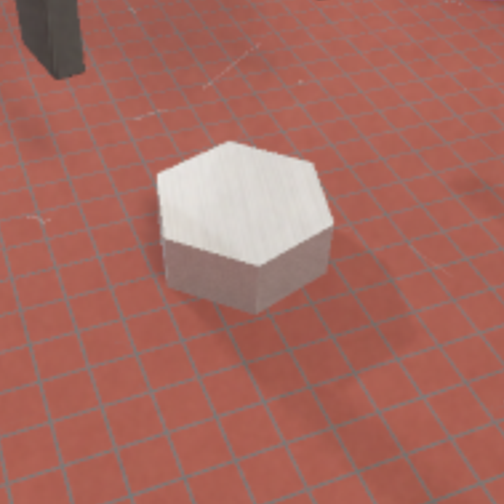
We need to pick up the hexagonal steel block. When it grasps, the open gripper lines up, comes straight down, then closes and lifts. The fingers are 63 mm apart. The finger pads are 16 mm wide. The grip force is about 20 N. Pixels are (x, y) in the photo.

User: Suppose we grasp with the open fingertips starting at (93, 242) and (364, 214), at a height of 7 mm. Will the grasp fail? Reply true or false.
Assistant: false
